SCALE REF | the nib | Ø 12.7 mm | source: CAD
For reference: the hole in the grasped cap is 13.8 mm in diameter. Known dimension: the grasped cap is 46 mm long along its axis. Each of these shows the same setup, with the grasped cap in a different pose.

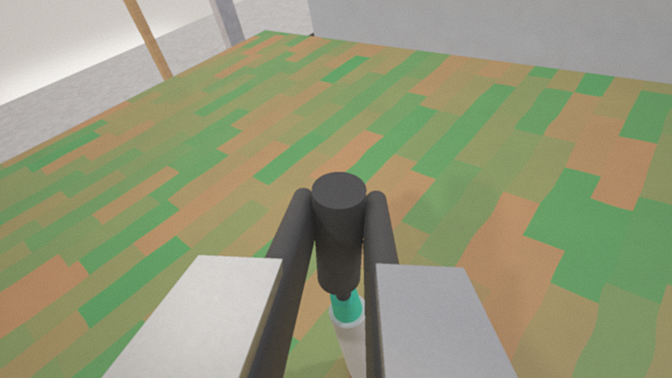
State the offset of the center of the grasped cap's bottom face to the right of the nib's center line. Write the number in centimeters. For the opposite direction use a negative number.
0.01
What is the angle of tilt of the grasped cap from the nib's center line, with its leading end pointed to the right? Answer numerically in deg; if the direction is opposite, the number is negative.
-9
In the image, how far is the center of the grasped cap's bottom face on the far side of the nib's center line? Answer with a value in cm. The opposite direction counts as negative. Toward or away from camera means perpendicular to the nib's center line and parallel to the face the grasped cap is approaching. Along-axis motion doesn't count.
-0.01
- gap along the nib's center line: 0.47 cm

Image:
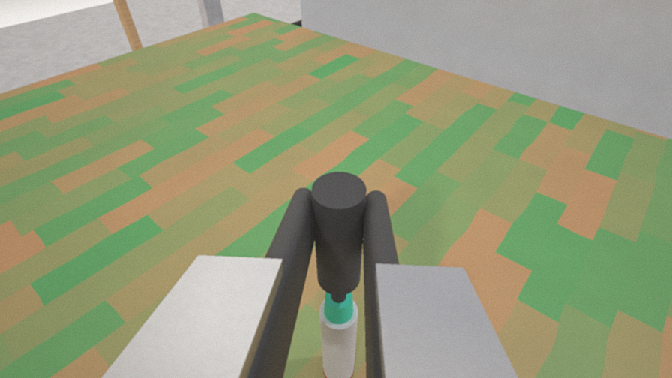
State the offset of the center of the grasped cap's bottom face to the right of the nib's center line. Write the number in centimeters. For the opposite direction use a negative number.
0.00
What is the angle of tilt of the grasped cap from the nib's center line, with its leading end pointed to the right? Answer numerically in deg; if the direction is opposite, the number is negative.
0
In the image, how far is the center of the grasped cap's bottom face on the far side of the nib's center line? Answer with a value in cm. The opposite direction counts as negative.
0.00
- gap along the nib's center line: 0.60 cm

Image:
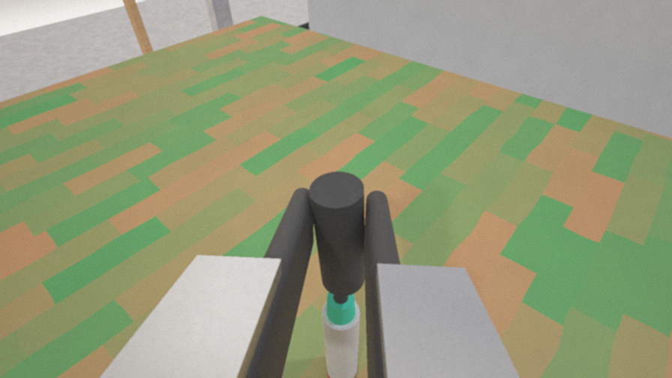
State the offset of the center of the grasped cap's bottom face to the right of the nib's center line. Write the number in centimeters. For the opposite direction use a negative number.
0.11
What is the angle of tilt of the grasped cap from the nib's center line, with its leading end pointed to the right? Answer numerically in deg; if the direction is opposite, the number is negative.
2
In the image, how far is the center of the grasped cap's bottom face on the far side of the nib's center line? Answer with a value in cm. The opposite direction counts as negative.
-0.12
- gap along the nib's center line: 0.83 cm

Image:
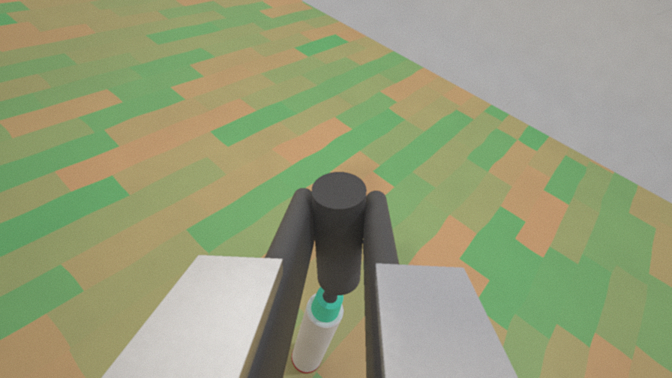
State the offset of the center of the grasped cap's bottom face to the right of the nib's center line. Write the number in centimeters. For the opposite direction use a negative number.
0.05
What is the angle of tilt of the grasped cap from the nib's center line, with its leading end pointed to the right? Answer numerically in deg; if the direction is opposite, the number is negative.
12
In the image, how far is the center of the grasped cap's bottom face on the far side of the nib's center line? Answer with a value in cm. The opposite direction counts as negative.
0.00
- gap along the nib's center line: 0.88 cm

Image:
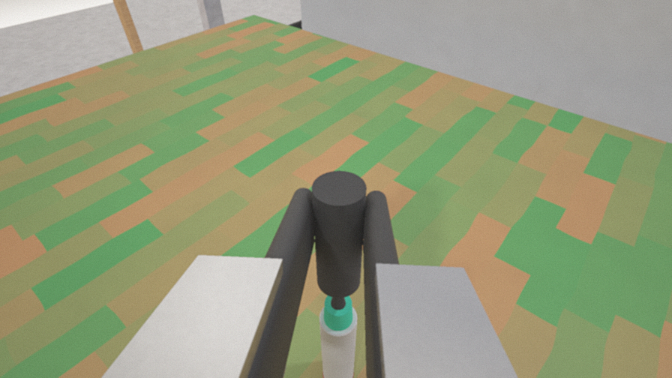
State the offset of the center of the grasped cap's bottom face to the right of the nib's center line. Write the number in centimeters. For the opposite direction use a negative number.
0.02
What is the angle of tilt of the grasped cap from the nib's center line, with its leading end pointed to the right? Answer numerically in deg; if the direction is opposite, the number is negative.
0
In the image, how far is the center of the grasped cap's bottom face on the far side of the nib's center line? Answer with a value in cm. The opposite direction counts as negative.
-0.01
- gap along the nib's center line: 0.94 cm

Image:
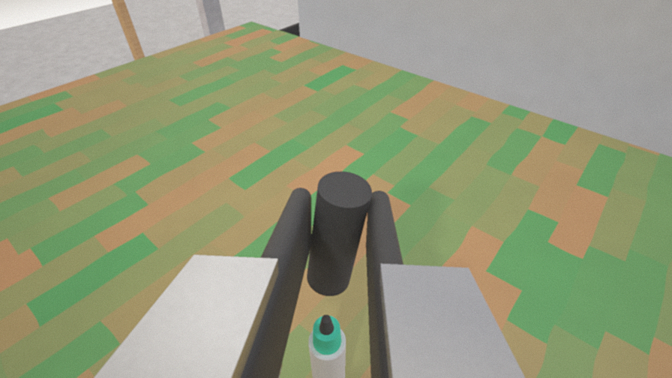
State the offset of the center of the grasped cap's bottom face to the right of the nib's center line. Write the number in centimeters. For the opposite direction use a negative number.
0.15
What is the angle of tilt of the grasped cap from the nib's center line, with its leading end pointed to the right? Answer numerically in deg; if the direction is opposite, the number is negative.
-7
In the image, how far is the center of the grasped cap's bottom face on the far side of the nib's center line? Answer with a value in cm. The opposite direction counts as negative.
0.66
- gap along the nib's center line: 1.91 cm
